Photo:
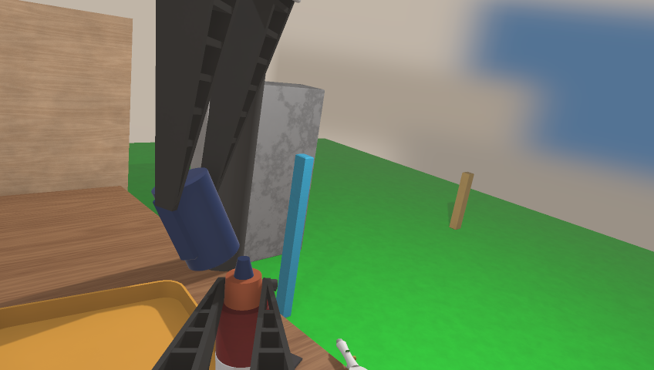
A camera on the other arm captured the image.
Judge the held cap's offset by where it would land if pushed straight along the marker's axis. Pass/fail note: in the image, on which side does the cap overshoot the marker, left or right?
Left
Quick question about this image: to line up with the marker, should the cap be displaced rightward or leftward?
It should be displaced rightward.
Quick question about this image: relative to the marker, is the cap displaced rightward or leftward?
It's displaced leftward.
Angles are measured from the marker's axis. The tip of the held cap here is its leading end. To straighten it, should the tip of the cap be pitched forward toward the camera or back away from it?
The tip should be pitched forward toward the camera.
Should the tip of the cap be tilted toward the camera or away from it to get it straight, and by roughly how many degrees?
Toward the camera, 3°
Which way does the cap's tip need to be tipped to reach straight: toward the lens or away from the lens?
Toward the lens, by 3°.
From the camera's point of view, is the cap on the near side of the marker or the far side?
The near side.
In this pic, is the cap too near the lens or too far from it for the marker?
Too near
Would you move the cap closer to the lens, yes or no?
No
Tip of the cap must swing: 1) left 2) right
1
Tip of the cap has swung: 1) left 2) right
2
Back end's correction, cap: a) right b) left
a
